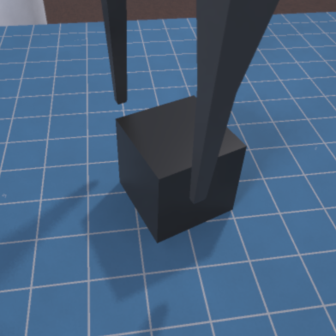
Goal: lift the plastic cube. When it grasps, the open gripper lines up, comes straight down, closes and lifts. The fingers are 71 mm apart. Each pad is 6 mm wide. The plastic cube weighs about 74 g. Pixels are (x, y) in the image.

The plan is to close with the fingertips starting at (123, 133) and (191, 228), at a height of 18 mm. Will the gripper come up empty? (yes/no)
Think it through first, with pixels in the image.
Way in: clear.
The fingers overlap it by 26 mm from their tips.
Width at the pads: 43 mm
Once gripped, the pads press on it head-on.
Weight: about 74 g
Center of mass: (176, 165), 11 mm horizontally from the middle of where it's gripped
The pads can hold that.
Answer: no
